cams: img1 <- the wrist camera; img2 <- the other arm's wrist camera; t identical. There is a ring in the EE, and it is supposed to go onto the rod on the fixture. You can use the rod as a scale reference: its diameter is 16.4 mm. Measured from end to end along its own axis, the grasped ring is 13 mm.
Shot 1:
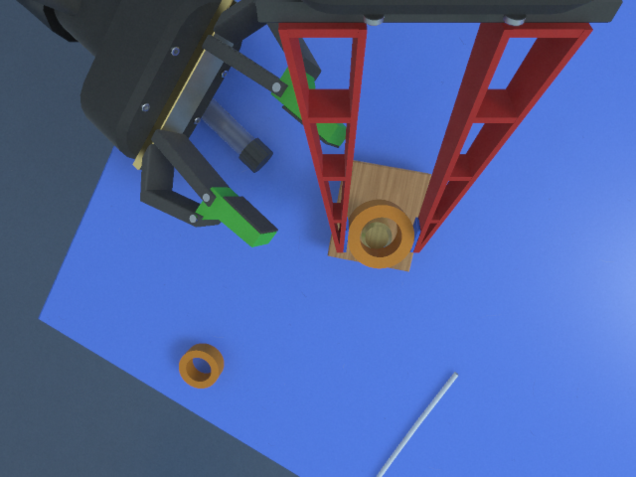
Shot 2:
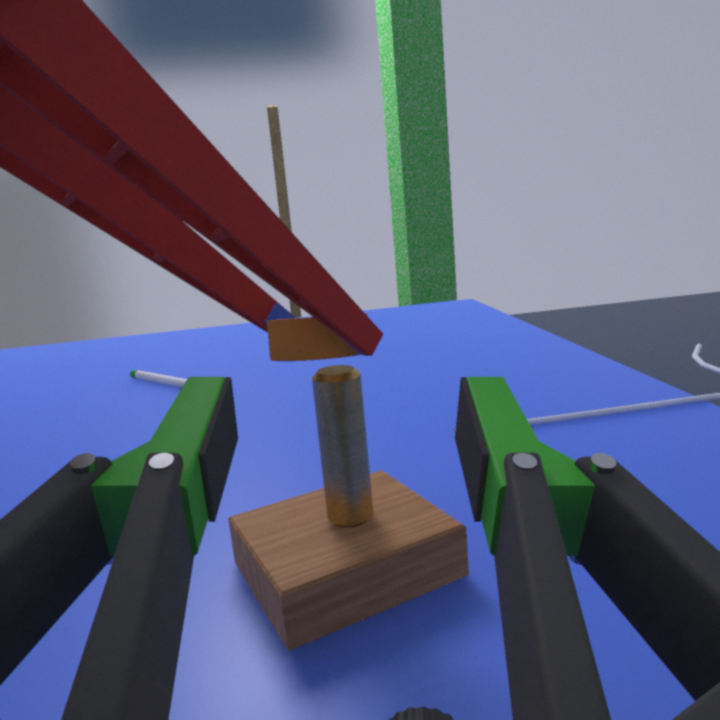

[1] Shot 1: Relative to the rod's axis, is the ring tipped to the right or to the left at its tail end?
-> Right

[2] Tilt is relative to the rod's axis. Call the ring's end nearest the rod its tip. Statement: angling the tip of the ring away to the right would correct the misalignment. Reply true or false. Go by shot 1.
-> true

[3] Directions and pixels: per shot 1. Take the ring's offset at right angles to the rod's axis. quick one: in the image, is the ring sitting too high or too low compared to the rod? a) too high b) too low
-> a

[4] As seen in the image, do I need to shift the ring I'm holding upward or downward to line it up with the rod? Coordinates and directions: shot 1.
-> downward

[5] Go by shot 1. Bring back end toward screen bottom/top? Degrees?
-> Toward screen top, 6°

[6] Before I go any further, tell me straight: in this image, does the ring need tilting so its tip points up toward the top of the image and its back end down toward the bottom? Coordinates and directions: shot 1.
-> No

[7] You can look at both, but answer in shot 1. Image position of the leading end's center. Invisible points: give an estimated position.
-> [377, 230]

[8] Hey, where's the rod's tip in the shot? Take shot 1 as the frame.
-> [376, 238]

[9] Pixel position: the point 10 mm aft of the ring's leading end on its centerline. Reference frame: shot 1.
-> [380, 235]

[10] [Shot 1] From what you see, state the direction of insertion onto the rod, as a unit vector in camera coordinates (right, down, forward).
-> [0.12, -0.20, 0.97]

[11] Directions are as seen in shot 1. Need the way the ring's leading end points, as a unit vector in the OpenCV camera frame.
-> [0.00, -0.31, 0.95]

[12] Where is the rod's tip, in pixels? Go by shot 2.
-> [335, 369]

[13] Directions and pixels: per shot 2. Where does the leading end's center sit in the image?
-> [320, 355]

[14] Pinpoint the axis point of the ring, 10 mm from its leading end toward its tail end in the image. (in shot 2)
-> [317, 325]

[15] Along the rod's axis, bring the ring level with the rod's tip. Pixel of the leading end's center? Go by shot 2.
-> [322, 373]

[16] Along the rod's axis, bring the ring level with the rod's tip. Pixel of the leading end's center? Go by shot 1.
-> [377, 228]

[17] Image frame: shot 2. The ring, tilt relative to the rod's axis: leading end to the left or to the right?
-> Left

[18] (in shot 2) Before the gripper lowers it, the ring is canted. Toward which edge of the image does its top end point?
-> Right
